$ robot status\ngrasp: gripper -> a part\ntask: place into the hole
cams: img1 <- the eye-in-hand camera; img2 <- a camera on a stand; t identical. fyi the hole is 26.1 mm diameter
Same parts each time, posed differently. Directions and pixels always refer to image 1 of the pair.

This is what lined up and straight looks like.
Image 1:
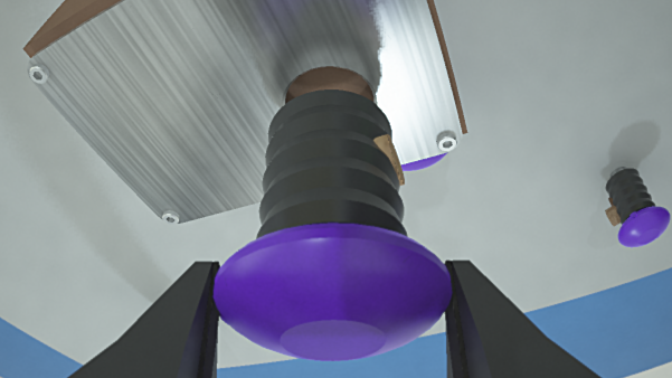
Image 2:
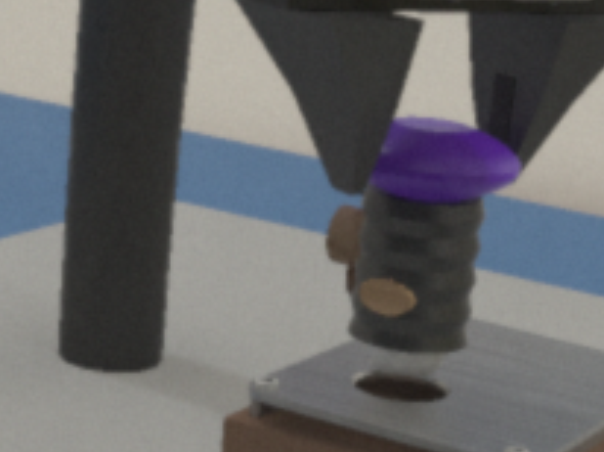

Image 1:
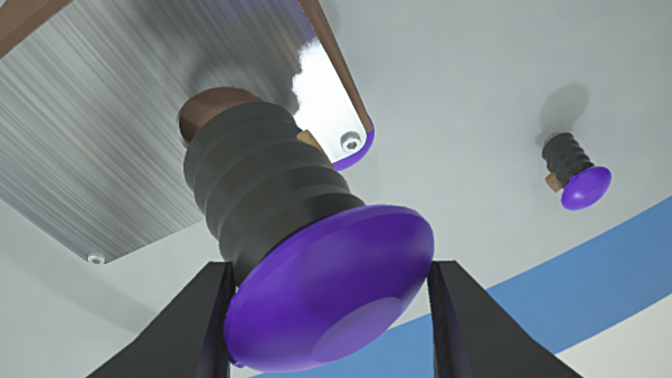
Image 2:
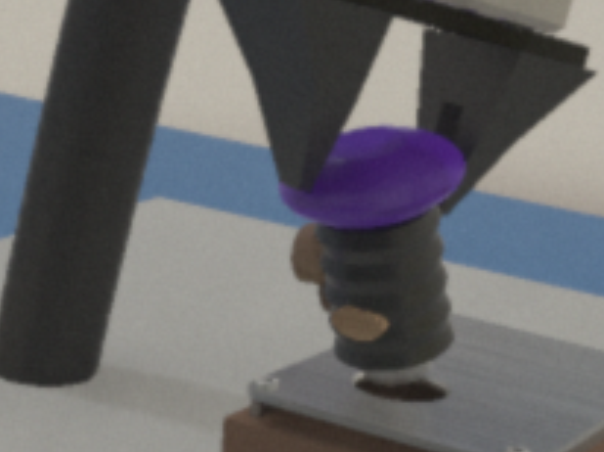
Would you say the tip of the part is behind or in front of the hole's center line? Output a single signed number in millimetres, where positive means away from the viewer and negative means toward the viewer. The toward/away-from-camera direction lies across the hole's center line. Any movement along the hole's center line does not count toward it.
-0.2
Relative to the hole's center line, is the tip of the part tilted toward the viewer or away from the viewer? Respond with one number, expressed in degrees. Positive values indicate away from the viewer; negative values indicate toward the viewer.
+3
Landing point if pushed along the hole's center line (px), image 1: (231, 125)

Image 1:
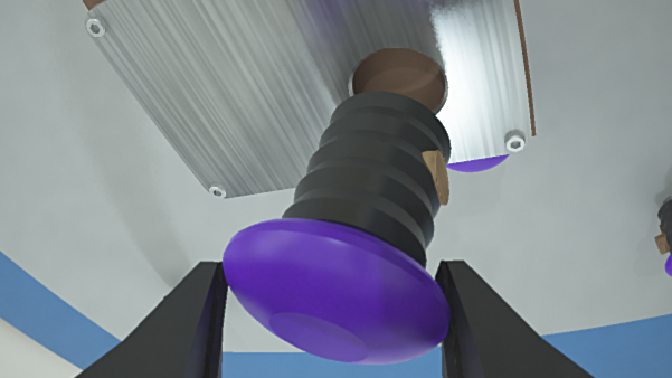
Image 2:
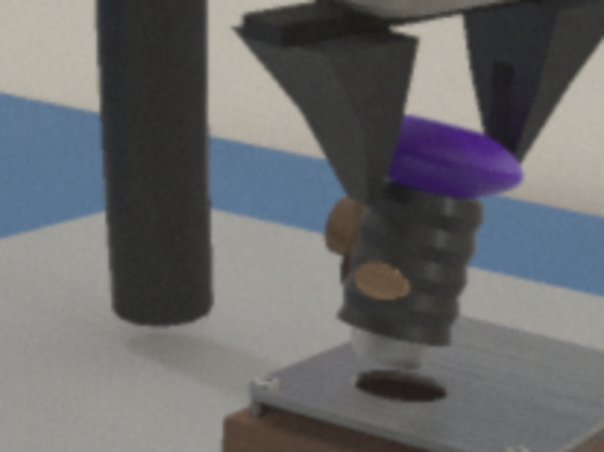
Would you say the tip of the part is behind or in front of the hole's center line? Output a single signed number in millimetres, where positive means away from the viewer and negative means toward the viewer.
+7.3
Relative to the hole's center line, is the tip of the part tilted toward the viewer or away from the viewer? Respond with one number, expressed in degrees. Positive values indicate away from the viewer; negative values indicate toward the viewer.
0
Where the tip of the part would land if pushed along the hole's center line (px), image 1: (396, 110)

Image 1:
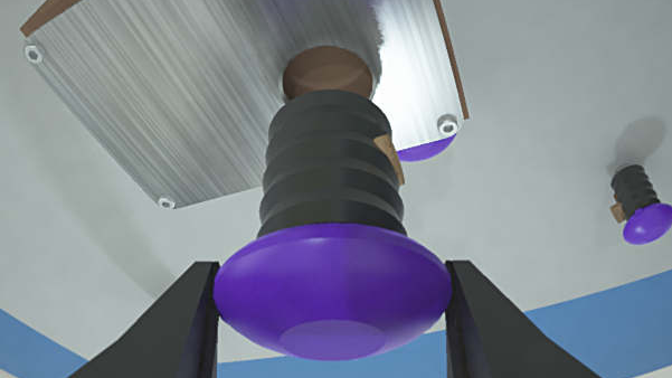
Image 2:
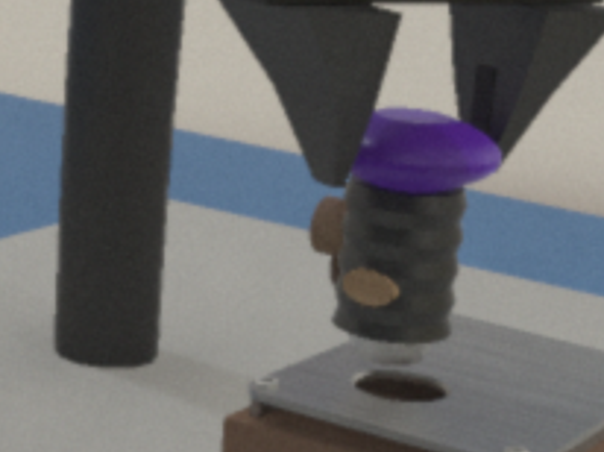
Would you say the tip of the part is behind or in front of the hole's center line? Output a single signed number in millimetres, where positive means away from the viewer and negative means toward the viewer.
+5.9
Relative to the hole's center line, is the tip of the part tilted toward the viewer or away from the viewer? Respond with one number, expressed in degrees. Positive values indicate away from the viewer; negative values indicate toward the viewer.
0
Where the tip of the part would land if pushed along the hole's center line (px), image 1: (330, 103)

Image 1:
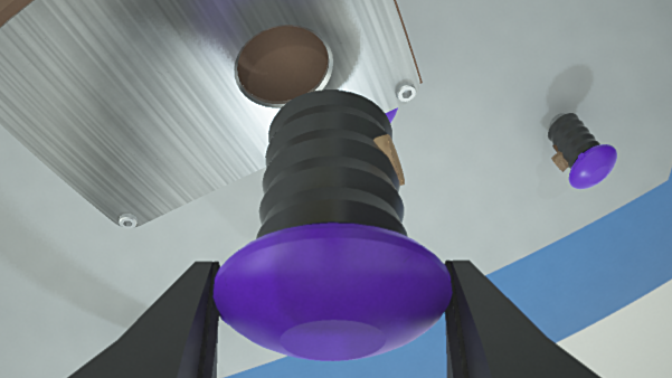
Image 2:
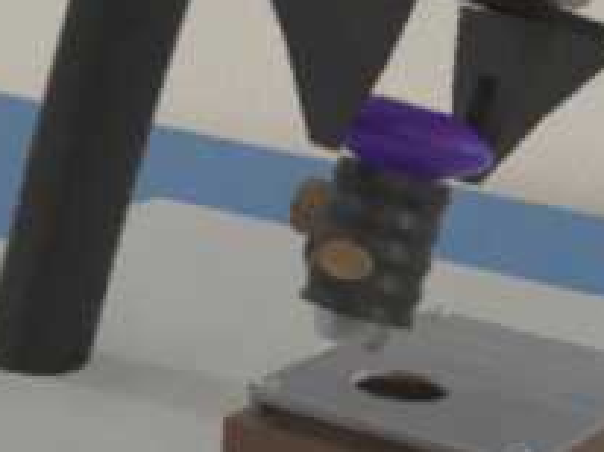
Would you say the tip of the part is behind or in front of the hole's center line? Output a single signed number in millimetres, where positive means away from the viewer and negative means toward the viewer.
+14.1
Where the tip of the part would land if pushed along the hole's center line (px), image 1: (322, 97)
